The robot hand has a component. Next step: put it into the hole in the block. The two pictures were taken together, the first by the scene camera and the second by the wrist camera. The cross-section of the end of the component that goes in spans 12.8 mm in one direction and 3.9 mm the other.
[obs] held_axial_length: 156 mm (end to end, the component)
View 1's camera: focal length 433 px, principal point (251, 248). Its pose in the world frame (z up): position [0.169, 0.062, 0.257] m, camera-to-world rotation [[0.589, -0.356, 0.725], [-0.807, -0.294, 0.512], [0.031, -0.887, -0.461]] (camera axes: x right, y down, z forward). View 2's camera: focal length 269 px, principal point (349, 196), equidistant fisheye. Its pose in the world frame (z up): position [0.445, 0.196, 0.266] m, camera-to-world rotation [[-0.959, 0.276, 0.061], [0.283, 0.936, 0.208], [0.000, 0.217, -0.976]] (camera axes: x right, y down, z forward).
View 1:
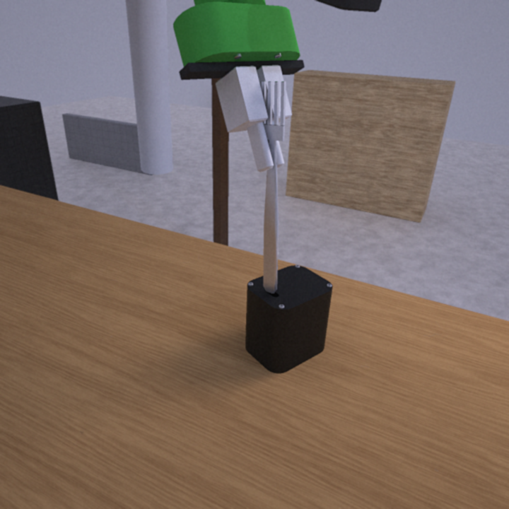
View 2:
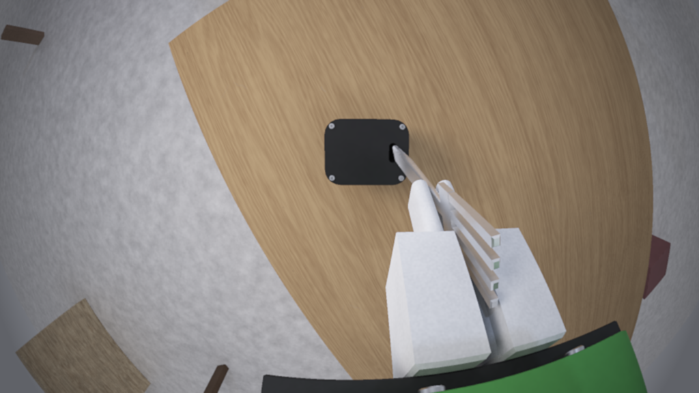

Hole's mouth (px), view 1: (271, 292)
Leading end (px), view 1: (270, 291)
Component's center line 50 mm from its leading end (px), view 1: (271, 232)
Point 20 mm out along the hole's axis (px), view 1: (273, 271)
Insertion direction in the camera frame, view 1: [-0.03, 0.89, 0.46]
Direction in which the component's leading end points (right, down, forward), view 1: [0.00, 0.93, 0.38]
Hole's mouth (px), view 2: (392, 152)
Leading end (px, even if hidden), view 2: (395, 153)
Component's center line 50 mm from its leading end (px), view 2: (407, 166)
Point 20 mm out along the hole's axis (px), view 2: (397, 154)
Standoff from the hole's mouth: 2 mm
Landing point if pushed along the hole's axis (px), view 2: (395, 153)
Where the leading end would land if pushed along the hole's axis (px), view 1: (269, 293)

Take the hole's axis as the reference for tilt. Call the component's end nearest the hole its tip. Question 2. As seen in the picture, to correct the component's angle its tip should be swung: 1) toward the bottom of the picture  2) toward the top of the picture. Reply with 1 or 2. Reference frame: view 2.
1

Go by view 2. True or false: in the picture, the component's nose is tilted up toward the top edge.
True

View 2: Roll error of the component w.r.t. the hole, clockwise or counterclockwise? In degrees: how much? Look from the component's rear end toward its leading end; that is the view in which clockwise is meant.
Counterclockwise, 14°

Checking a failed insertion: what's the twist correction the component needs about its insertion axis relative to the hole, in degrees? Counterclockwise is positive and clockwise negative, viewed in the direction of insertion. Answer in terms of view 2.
-14°

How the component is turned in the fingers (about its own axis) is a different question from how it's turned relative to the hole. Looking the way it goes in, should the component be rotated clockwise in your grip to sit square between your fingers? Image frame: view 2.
Yes

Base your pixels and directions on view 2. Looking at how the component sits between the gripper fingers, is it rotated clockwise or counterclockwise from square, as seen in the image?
Counterclockwise

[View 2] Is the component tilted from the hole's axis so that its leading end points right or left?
Right
